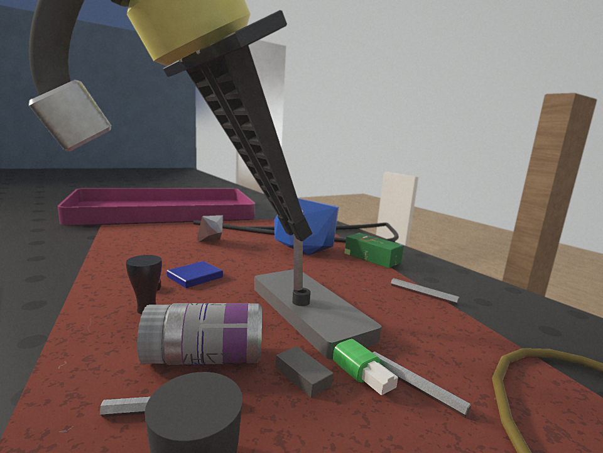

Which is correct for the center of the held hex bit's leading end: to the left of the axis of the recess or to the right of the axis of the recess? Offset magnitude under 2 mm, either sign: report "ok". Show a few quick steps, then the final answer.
Leading end at [298, 288], recess at [301, 291]
Gap along the axis ≈ 1.6 mm
Pushed straight in, it lands at [298, 290]
Its miss has a component of 3.8 px left
Scale that way ≈ 1.37 px/mm
Offset = 3.8 / 1.37 = 2.8 mm
Final answer: left
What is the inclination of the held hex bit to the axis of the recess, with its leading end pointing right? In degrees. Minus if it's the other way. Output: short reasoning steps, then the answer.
Leading end at [298, 288]
30 mm back along its center line: [298, 249]
If it were straight, that would be at [300, 249]
The difference has a component of 2.5 px left
At about 1.42 px/mm, that's 2.5 / 1.42 = 1.8 mm
Its top leans asin(1.8 / 30) = 3° that way, so its leading end points right
Final answer: 3
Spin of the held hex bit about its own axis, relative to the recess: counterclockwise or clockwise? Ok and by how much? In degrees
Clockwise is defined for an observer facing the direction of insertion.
Can't tell exactly from this view: somewhere between 25 degrees clockwise and 22 degrees counterclockwise. A closer look or another angle would help.
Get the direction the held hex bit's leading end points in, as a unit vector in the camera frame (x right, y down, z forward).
[-0.01, 0.96, 0.27]
